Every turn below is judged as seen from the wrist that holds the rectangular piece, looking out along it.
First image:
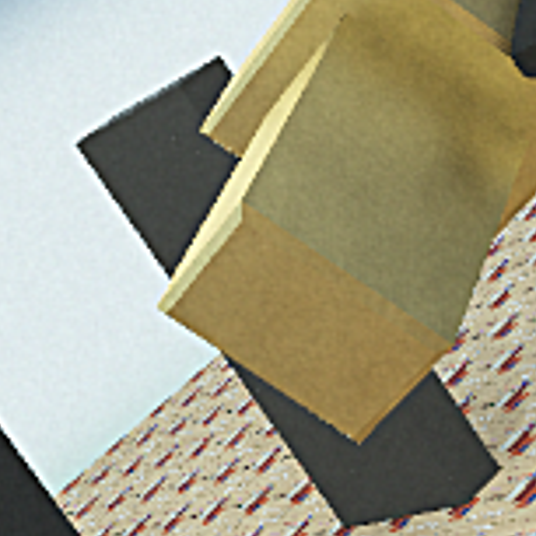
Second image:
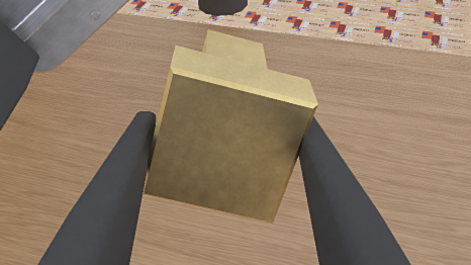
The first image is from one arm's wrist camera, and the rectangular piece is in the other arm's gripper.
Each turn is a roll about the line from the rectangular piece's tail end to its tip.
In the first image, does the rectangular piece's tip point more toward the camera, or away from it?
toward
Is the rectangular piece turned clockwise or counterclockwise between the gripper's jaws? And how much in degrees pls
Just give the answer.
clockwise, 15 degrees
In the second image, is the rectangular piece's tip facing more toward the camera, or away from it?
away
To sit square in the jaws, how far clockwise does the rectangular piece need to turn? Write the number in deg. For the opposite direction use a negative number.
-15
